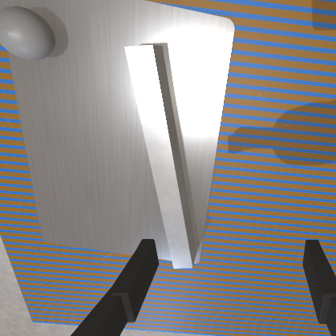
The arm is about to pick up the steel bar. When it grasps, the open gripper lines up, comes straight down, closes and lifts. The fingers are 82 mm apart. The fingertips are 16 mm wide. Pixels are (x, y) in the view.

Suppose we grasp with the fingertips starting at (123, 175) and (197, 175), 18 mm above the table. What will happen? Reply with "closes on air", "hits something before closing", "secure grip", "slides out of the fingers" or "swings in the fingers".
secure grip
